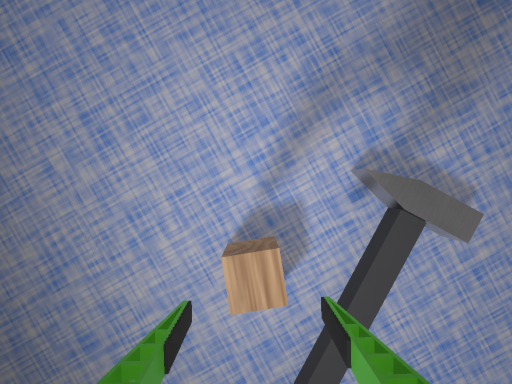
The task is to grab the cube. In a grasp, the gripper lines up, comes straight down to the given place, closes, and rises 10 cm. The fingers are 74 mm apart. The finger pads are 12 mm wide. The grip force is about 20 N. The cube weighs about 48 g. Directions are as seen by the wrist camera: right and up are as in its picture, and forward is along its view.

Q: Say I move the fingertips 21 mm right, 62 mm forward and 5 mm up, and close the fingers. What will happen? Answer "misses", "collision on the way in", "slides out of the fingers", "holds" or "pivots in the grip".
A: collision on the way in
